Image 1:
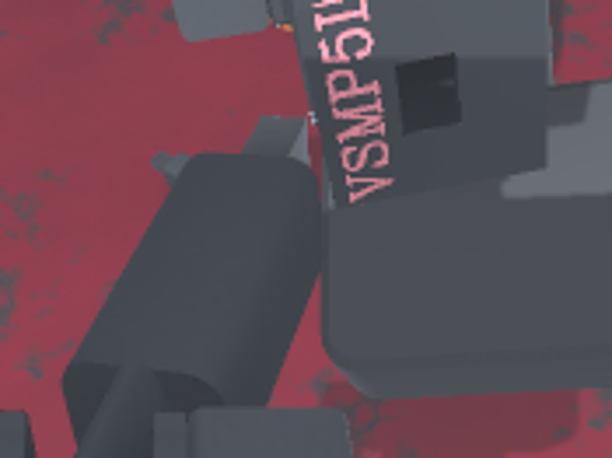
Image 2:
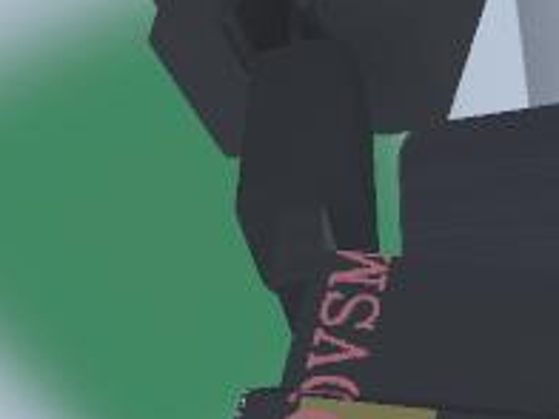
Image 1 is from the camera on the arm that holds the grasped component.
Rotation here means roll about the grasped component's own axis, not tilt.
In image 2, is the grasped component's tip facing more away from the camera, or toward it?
Toward

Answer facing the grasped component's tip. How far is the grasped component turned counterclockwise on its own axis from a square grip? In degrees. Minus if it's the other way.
-7.4

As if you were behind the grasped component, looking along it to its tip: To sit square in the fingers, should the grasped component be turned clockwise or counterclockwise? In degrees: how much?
7.4 degrees clockwise

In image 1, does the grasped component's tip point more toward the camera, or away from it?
Away
